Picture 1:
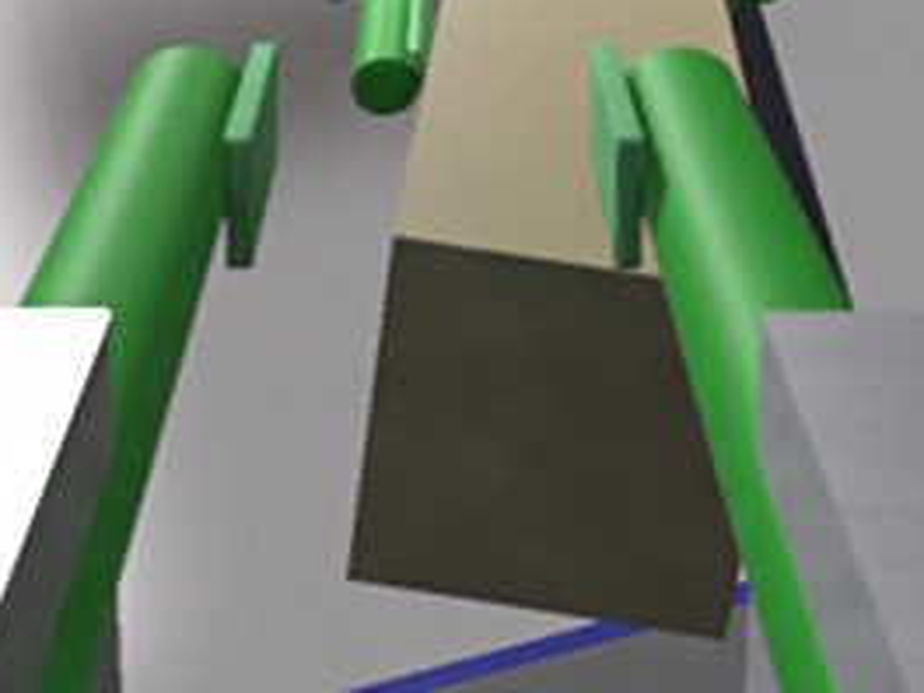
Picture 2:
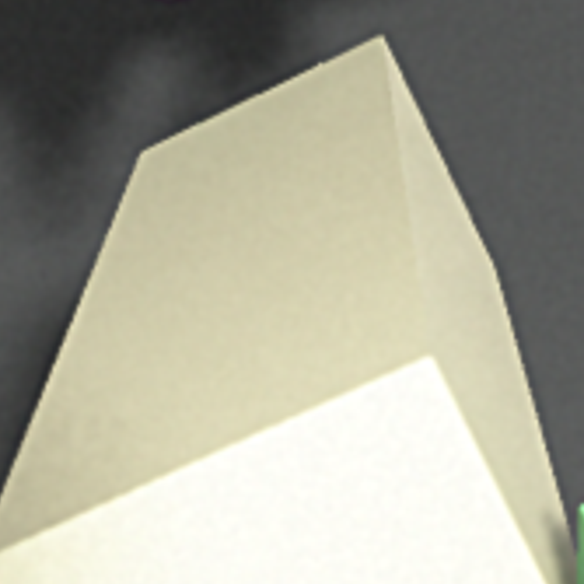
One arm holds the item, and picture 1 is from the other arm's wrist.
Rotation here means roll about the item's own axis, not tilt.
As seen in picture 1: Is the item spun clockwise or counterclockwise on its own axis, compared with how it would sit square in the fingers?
clockwise

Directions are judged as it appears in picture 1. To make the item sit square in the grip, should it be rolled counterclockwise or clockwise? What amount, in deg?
counterclockwise, 26.3 deg
